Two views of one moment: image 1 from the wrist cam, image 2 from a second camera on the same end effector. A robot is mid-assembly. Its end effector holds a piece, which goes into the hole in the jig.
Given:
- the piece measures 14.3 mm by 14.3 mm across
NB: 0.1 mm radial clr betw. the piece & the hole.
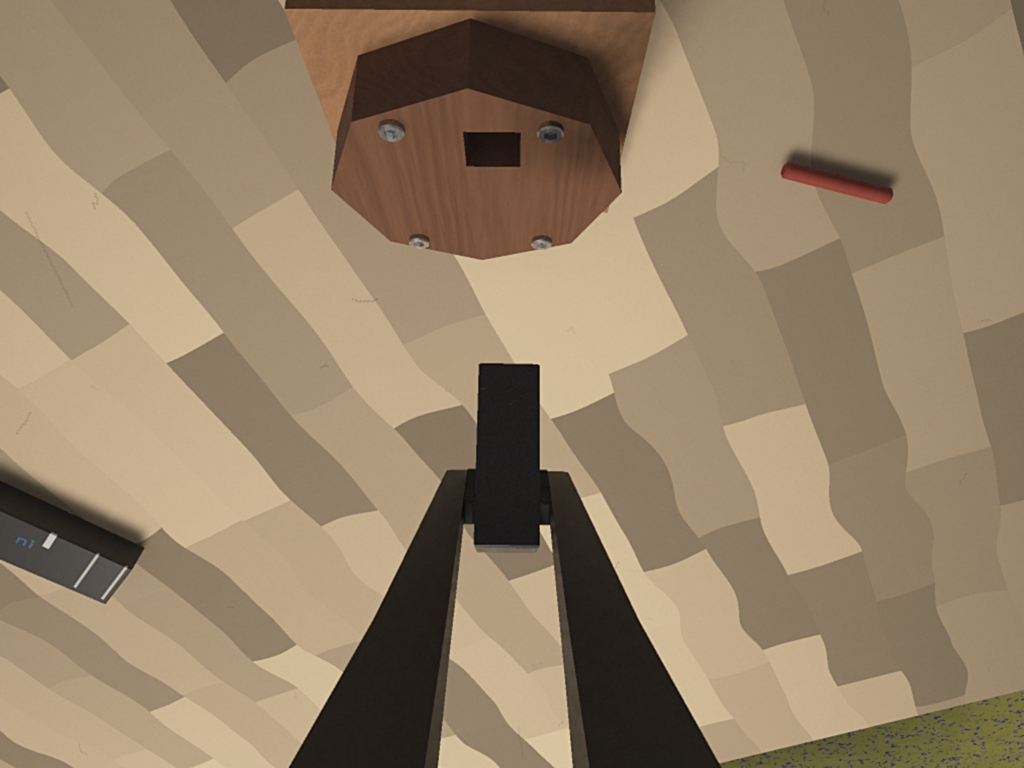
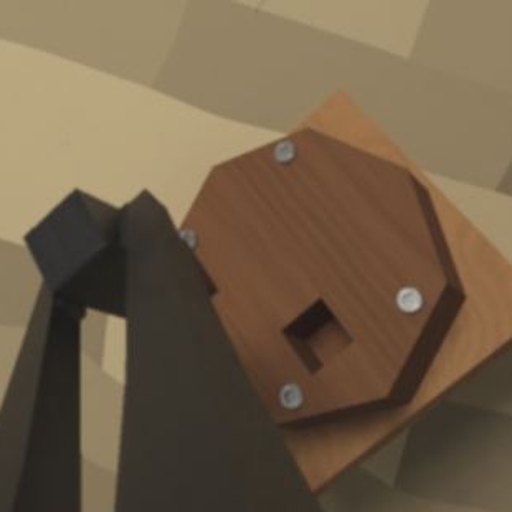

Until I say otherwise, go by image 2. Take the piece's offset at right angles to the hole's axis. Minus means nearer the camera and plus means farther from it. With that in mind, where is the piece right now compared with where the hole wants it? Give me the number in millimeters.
+8.0 mm
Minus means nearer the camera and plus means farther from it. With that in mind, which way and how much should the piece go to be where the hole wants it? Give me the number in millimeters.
-8.0 mm
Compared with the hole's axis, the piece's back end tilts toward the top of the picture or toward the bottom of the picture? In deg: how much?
0°
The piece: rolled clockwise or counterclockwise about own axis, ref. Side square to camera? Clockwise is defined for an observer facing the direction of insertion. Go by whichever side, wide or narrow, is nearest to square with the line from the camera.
Clockwise
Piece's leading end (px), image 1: (509, 372)
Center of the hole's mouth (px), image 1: (492, 150)
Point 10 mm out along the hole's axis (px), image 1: (491, 183)
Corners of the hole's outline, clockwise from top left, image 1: (462, 131), (520, 132), (520, 167), (466, 166)
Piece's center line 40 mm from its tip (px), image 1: (506, 540)
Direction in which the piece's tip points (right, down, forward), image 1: [0.01, -0.95, 0.31]
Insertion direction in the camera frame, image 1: [0.01, -0.95, 0.31]
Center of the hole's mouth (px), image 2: (316, 335)
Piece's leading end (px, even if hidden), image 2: (179, 286)
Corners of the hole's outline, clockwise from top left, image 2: (280, 330), (320, 296), (354, 340), (311, 375)
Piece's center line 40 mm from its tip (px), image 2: (69, 243)
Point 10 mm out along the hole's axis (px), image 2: (301, 329)
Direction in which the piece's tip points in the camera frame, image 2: [0.56, 0.34, 0.76]
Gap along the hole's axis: 58.8 mm
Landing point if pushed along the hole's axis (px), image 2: (288, 328)
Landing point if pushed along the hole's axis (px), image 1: (512, 164)
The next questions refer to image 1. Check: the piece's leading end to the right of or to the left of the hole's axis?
Right
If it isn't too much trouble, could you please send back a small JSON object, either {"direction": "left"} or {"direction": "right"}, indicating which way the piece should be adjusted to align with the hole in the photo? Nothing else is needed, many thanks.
{"direction": "left"}
